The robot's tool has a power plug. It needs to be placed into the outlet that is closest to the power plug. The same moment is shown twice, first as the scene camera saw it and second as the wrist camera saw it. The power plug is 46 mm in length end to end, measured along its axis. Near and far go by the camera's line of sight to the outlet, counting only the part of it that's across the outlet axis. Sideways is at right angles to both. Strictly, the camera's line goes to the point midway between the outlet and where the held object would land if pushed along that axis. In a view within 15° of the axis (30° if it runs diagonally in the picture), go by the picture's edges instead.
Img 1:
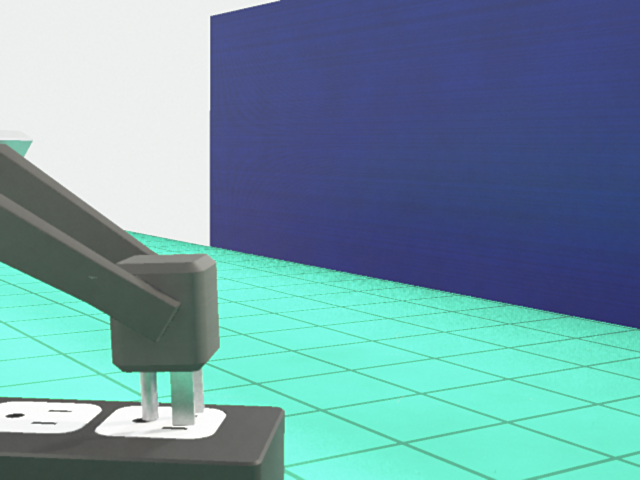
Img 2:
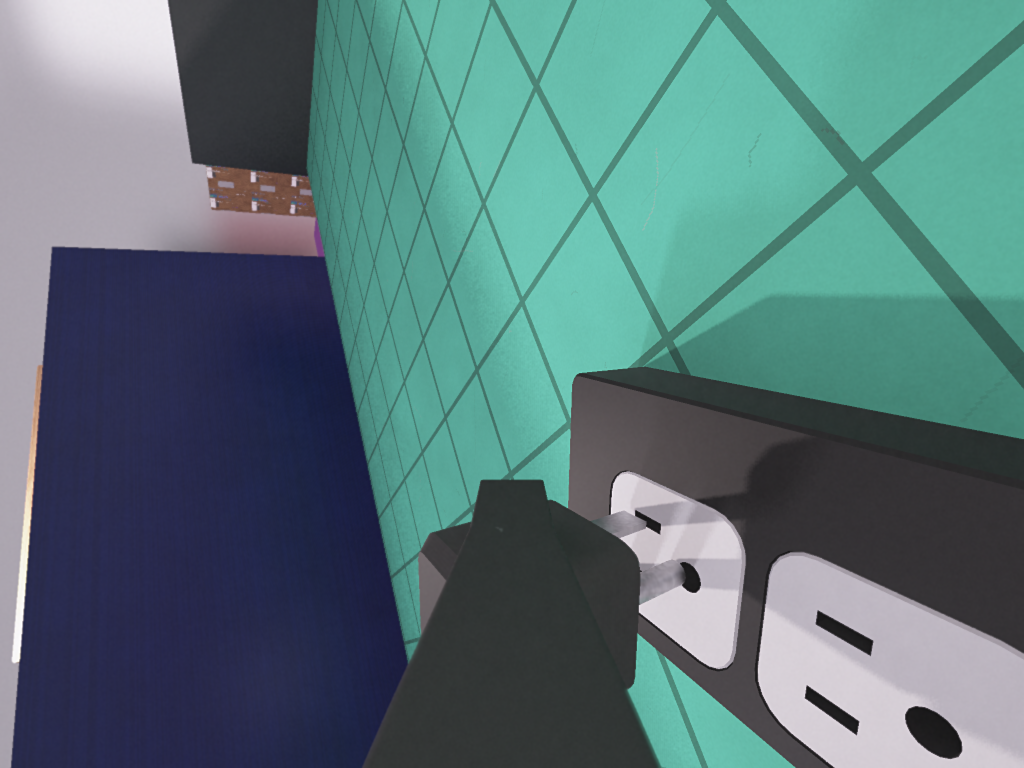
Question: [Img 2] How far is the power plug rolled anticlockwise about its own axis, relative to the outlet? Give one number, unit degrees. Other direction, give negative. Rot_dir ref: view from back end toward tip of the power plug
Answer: 1
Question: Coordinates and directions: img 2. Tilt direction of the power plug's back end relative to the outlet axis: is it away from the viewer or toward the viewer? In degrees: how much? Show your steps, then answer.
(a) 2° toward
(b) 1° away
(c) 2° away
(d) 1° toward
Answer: Tip at (653, 557)
10 mm back along its center line: (617, 572)
If it were straight, that would be at (615, 571)
The difference has a component of 1.1 px toward the viewer
At about 3.06 px/mm, that's 1.1 / 3.06 = 0.4 mm
Its back end leans asin(0.4 / 10) = 2° that way, so its tip points away from the viewer
Answer: a
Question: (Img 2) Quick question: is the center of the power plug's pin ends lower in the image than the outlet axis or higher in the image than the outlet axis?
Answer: higher
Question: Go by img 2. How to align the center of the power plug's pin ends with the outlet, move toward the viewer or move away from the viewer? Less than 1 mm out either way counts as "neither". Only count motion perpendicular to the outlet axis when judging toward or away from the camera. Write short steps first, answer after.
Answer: Img 2: tip at (653, 557), outlet at (664, 562)
Img 1: tip at (170, 419), outlet at (162, 421)
Let g be the gap along the axis, d the offset away from img 2's camera, and s the offset downward in img 2
s ≈ -1.5 mm
In img 2 it looks 1.7 mm out along the axis: 0.75 g + 0.66 d + 0.01 s = 1.7
In img 1 it looks 2.4 mm across the axis (right is positive): 0.89 d - 0.45 s = 2.4
Solving: g = 0.6 mm, d = 1.9 mm
Answer: toward
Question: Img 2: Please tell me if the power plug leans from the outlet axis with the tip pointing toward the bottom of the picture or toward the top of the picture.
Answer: up
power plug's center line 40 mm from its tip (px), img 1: (164, 279)
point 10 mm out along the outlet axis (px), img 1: (162, 386)
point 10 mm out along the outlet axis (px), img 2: (626, 576)
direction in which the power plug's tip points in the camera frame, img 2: [0.84, -0.10, 0.53]
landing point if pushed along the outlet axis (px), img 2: (655, 557)
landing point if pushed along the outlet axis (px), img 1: (170, 421)
